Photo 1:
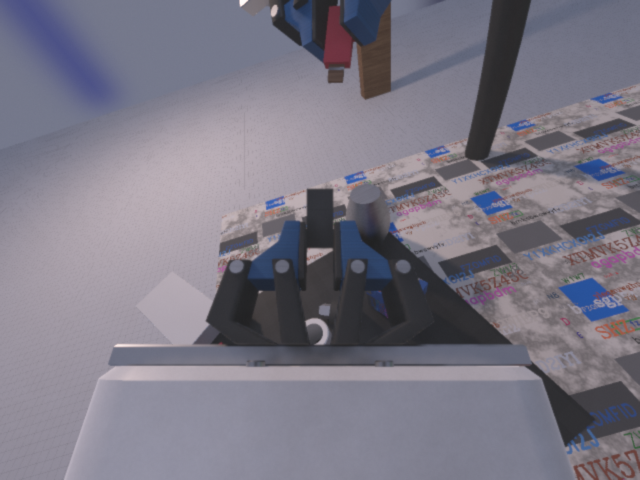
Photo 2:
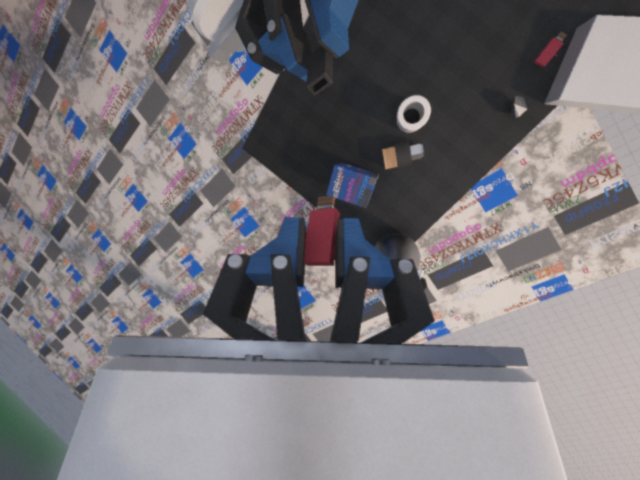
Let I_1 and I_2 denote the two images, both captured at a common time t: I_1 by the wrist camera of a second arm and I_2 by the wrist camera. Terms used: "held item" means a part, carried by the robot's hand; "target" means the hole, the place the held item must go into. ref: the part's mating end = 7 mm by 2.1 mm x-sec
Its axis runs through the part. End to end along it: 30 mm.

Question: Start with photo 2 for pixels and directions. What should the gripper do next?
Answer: Swing the part's tail end 5° right and 4° toward the camera, pivoting on its tip. Roll it 14° counterclockwise, as seen from its tail end. Move the part 5 mm left and 17 mm toward the camera. Then guide it straight in.
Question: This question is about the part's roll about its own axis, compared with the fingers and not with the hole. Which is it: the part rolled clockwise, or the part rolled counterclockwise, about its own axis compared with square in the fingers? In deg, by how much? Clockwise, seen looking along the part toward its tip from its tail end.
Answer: Counterclockwise, 25°
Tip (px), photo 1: [335, 82]
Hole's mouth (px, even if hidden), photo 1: [320, 189]
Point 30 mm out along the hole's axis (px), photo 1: [320, 112]
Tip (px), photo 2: [326, 197]
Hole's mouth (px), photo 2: [319, 85]
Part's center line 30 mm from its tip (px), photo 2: [318, 263]
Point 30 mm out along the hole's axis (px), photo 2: [317, 132]
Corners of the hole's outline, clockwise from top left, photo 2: [310, 87], [324, 77], [328, 82], [314, 92]
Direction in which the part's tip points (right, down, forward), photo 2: [0.12, -0.92, 0.36]
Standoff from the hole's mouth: 50 mm
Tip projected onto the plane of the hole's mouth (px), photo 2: [328, 117]
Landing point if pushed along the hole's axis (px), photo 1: [334, 192]
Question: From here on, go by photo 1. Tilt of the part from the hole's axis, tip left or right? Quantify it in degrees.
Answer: Left, 6°
